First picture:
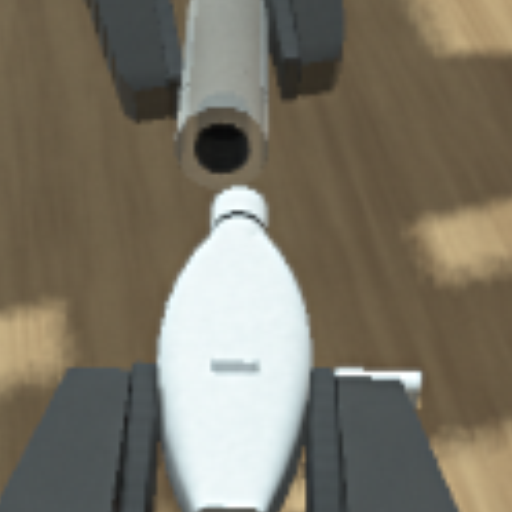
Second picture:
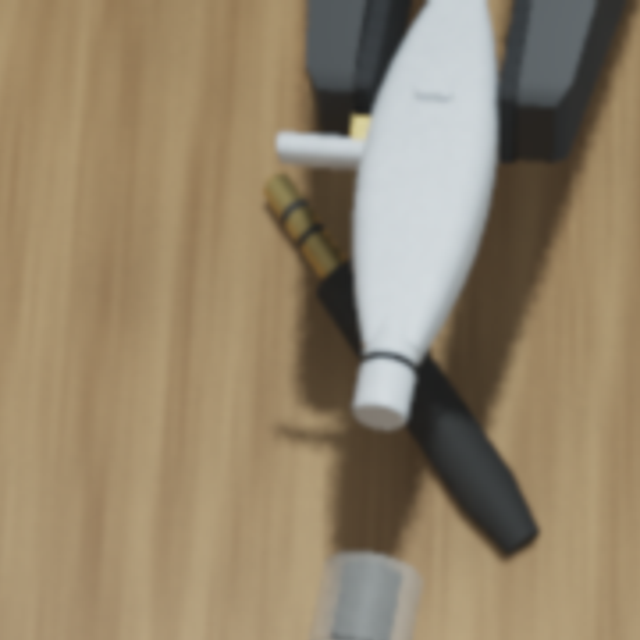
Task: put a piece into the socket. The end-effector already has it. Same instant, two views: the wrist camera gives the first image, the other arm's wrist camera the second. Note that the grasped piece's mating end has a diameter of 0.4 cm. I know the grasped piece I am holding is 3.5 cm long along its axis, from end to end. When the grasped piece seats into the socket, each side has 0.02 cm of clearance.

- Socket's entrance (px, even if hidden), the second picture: [373, 573]
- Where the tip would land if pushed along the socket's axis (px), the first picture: [242, 133]
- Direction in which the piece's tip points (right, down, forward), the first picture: [0.02, -0.64, 0.76]
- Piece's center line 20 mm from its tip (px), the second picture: [426, 178]
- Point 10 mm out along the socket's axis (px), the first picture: [218, 215]
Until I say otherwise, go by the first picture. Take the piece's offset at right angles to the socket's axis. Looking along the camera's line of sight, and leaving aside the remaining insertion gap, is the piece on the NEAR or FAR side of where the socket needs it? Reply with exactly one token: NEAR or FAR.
NEAR
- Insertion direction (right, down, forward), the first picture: [0.02, -0.64, 0.76]
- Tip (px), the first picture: [239, 210]
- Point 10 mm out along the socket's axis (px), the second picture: [397, 448]
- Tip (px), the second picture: [379, 416]
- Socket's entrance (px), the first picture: [221, 148]
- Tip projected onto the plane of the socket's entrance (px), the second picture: [350, 563]
